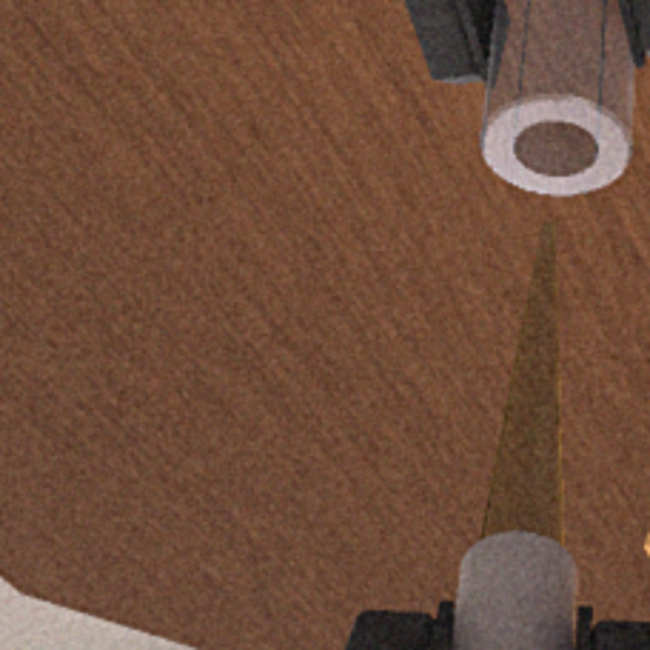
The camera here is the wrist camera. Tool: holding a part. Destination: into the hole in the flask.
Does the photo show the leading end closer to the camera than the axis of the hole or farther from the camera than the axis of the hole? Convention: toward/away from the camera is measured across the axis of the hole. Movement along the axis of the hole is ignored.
closer

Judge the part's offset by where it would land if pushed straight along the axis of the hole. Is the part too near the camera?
Yes
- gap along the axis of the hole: 9.5 mm

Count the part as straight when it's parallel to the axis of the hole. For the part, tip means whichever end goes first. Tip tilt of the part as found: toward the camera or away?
As found, the tip is tilted 17° away from the camera.
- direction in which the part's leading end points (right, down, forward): [0.00, -0.55, 0.84]
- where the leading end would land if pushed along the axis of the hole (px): [554, 144]
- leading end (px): [548, 226]
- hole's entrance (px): [555, 149]
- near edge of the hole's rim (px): [558, 120]
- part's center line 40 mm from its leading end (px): [519, 574]
